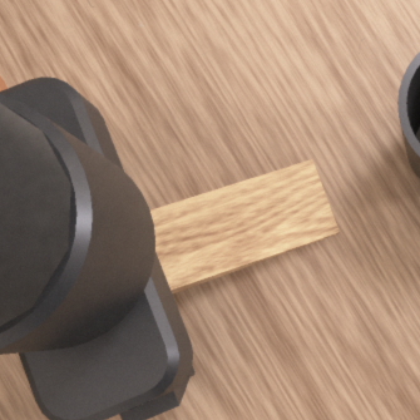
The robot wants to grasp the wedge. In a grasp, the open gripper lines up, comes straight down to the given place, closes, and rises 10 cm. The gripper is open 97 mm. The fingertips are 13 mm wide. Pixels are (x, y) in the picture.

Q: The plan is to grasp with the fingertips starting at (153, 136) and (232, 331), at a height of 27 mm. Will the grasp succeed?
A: No
